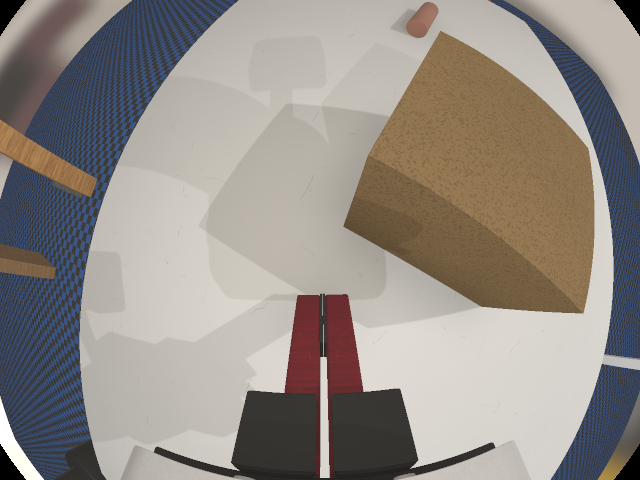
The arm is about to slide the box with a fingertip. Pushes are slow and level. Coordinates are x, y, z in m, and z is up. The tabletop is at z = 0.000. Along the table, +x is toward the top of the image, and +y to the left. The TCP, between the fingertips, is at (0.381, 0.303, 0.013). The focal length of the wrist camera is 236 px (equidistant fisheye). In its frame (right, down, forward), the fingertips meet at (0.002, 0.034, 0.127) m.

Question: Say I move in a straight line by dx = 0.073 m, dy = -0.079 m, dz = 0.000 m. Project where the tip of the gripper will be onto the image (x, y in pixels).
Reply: (441, 183)

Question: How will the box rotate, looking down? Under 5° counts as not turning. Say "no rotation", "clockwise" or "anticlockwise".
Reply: clockwise
